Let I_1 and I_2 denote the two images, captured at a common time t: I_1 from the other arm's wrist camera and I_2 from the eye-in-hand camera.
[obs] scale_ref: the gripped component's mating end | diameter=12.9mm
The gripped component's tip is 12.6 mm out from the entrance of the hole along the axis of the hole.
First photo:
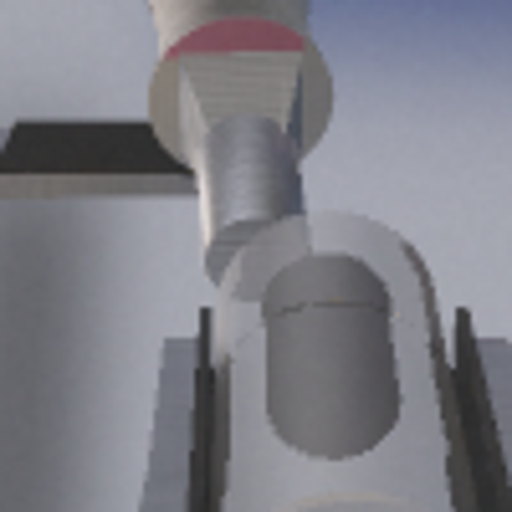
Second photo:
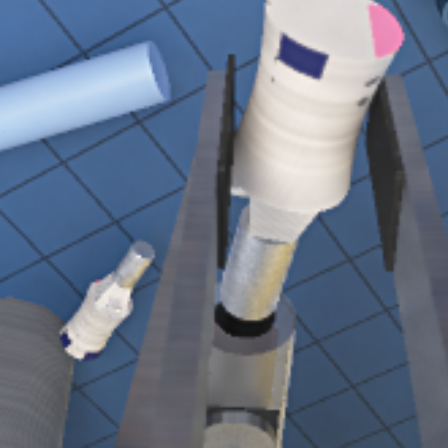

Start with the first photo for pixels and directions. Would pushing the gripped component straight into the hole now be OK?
Not yet. Swing the gripped component's back end 3 deg to the right and 9 deg away from the viewer, pivoting on its leading end. Move the gripped component 7.6 mm to the right. Then push it straight in.
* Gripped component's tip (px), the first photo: (257, 260)
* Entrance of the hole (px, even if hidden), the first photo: (326, 310)
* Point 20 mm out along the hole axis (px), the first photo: (320, 233)
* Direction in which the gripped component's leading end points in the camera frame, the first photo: [0.06, 0.58, -0.81]
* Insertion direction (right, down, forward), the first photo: [0.00, 0.46, -0.89]
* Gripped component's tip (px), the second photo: (247, 298)
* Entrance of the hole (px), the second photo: (244, 315)
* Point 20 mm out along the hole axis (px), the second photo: (250, 249)
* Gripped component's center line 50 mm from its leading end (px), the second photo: (303, 119)
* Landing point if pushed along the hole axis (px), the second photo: (243, 339)
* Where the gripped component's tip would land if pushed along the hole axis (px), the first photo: (257, 310)

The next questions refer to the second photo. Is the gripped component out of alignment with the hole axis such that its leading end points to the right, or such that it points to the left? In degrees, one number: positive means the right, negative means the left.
-9

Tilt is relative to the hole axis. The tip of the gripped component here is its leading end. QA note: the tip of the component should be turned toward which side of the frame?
Right
